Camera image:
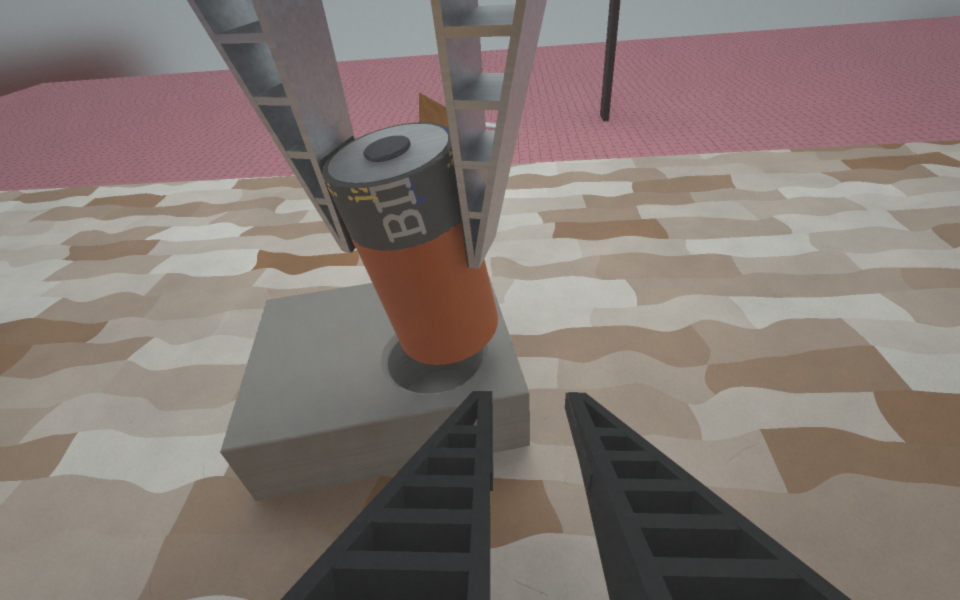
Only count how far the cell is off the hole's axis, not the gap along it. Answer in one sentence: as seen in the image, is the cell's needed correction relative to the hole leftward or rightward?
Its needed correction is leftward.
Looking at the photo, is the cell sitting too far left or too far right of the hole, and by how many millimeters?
Too far right, 6.2 mm
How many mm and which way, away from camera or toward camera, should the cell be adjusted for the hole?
3.1 mm away from the camera.
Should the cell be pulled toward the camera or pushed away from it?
pushed
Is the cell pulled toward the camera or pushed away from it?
pulled
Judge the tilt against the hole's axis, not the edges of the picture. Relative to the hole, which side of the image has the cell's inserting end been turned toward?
Right
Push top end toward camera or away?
away
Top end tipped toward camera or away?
toward
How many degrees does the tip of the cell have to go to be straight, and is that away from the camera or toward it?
3°, toward the camera
